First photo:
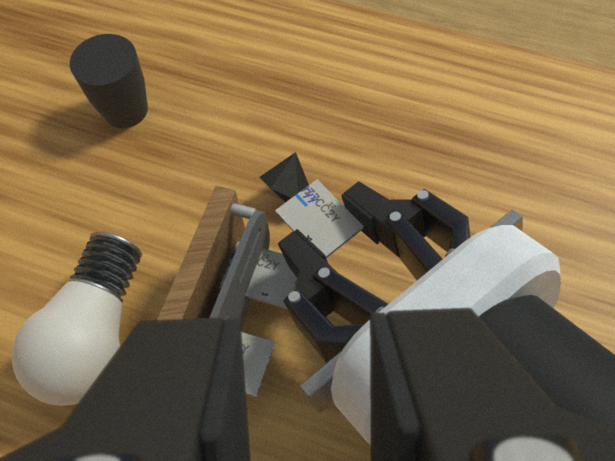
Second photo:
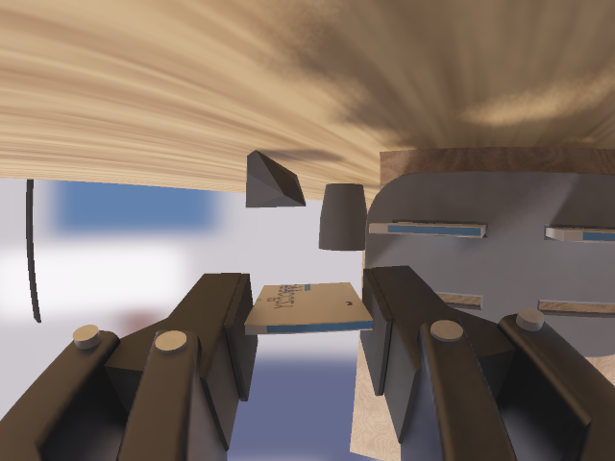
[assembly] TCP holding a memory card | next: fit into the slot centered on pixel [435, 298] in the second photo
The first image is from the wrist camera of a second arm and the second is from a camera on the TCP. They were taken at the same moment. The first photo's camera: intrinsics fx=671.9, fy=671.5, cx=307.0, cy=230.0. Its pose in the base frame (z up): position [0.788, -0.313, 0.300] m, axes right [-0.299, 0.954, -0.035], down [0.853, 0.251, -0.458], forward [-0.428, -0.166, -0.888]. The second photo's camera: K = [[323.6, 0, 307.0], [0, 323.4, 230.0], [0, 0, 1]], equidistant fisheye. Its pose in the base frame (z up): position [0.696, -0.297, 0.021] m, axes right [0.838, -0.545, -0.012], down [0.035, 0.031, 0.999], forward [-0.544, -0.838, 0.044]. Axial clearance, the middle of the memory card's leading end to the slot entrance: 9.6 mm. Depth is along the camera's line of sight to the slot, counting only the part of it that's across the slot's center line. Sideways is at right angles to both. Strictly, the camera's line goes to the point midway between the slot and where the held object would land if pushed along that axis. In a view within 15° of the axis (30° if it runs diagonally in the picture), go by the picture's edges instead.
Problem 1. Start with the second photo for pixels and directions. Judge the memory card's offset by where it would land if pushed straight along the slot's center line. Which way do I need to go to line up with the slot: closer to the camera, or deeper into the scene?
Closer to the camera.

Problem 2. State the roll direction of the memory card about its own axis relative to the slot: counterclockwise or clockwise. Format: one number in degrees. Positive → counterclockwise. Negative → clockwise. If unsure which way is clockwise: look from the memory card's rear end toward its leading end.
3

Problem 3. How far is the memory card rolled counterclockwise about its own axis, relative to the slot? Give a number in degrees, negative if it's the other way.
3

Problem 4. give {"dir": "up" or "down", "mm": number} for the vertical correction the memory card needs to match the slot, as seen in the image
{"dir": "down", "mm": 19.4}

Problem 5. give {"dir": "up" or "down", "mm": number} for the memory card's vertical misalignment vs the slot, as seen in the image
{"dir": "up", "mm": 19.4}

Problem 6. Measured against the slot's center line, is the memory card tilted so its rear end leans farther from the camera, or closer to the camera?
Closer

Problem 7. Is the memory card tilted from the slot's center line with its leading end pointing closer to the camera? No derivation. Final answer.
No
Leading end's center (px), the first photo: [296, 195]
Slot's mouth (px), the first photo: [250, 254]
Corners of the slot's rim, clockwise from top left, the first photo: [259, 228], [260, 231], [240, 281], [240, 279]
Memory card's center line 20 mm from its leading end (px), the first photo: [324, 225]
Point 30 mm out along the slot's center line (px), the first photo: [317, 273]
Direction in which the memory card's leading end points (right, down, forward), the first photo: [-0.63, -0.67, 0.39]
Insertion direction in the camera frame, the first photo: [-0.95, -0.25, 0.17]
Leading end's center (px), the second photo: [307, 287]
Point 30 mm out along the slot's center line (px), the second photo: [403, 335]
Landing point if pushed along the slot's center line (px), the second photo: [324, 281]
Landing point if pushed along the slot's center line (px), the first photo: [276, 190]

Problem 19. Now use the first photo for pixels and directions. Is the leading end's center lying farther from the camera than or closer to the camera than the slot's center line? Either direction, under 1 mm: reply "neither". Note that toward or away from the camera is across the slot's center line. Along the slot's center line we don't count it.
Farther

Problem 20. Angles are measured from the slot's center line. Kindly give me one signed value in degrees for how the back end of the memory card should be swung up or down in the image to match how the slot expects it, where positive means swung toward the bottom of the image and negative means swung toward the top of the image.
-29°

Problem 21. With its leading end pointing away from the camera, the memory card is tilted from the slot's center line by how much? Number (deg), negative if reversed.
17

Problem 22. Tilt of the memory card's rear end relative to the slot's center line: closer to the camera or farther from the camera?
Closer
